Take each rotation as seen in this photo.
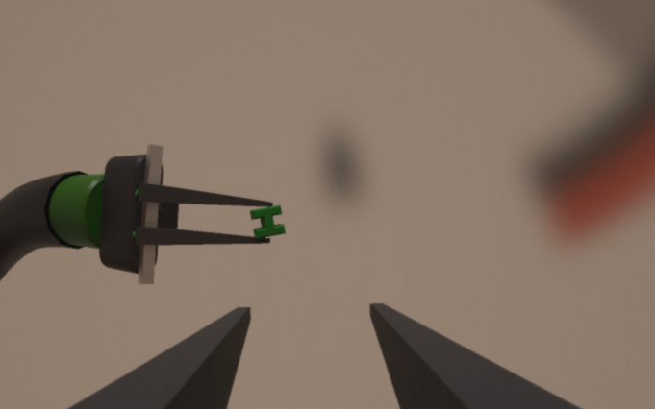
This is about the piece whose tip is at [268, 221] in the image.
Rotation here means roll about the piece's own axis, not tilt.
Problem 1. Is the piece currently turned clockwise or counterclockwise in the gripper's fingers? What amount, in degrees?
counterclockwise, 14.6°

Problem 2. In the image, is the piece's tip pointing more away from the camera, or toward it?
toward
